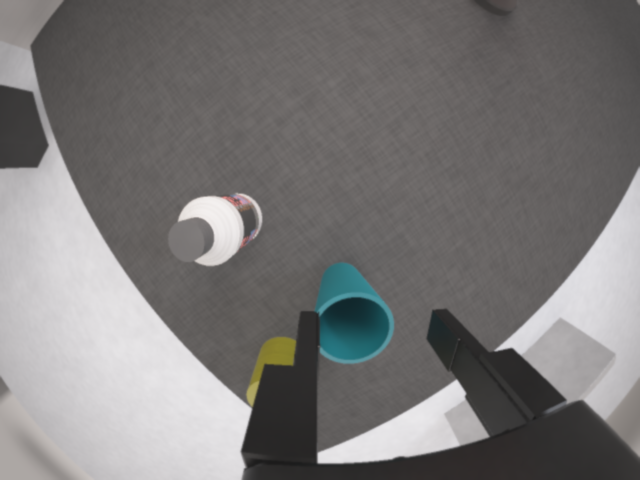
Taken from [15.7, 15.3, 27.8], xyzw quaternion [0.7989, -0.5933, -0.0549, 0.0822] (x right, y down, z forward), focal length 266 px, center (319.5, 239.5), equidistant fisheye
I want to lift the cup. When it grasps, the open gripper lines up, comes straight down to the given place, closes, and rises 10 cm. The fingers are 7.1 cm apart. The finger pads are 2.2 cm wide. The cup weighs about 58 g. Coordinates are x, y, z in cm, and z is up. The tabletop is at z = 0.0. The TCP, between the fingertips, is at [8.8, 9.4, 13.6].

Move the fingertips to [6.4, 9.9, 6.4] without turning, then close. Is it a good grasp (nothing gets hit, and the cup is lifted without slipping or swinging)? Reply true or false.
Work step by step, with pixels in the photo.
Open fingertips: [305, 308] and [383, 308]
Their height above the table: 6.4 cm
Way in: clear.
The fingers overlap it by 4.3 cm from their tips.
Width at the pads: 6.0 cm
Once gripped, the pads press on it about 5° from head-on.
Weight: about 58 g
Center of mass: [345, 300], 0.3 cm horizontally from the middle of where it's gripped
The pads can hold that.
Answer: true
